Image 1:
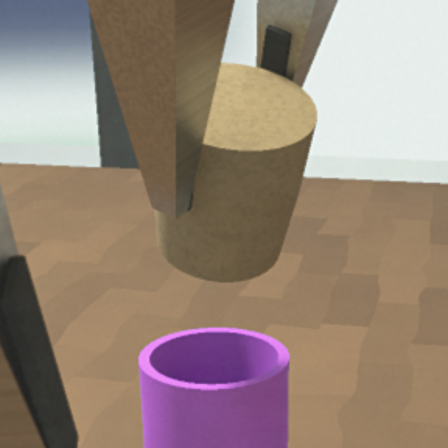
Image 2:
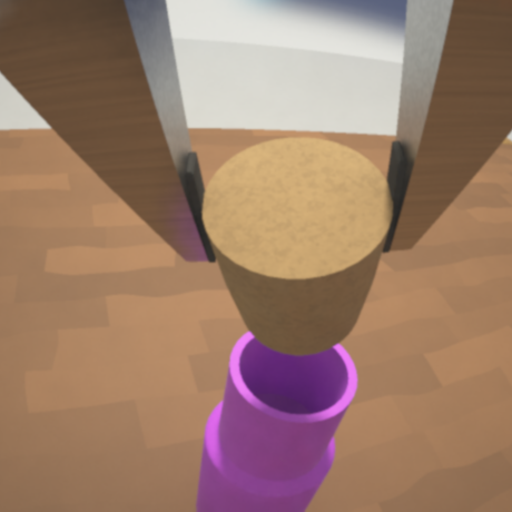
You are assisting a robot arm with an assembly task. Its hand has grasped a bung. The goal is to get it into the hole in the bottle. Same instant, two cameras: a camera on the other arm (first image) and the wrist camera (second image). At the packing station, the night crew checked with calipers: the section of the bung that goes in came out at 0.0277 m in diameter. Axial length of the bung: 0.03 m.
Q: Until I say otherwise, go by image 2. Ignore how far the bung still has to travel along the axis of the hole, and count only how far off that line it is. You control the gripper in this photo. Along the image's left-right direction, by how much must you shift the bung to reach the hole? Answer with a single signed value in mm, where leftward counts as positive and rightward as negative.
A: -3.2 mm
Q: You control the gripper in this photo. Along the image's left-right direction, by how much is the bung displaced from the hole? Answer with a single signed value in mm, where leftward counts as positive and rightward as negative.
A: +3.2 mm
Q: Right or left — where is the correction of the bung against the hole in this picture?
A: Right
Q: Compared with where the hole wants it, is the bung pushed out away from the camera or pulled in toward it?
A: Pulled in
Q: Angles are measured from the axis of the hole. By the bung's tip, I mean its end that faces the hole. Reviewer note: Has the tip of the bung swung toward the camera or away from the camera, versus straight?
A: The tip has swung 20° away from the camera.
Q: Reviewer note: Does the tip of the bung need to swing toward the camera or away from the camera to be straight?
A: The tip needs to swing 20° toward the camera.
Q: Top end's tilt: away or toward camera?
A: toward
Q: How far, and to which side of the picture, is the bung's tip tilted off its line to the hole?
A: 9° to the right
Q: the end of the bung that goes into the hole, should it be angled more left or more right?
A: left
